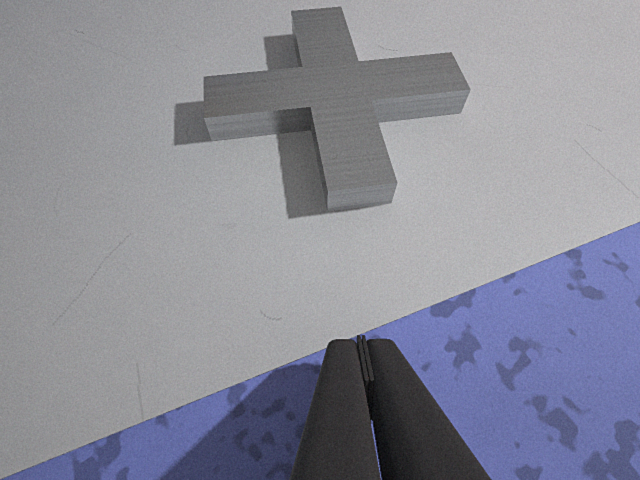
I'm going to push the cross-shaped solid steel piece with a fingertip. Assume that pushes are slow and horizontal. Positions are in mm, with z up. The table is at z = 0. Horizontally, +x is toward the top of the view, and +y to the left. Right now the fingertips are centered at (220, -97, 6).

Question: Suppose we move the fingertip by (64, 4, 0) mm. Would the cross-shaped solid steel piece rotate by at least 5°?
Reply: No

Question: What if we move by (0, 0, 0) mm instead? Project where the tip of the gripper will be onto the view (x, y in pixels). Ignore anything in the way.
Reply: (359, 355)

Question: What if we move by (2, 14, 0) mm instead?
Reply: (299, 346)
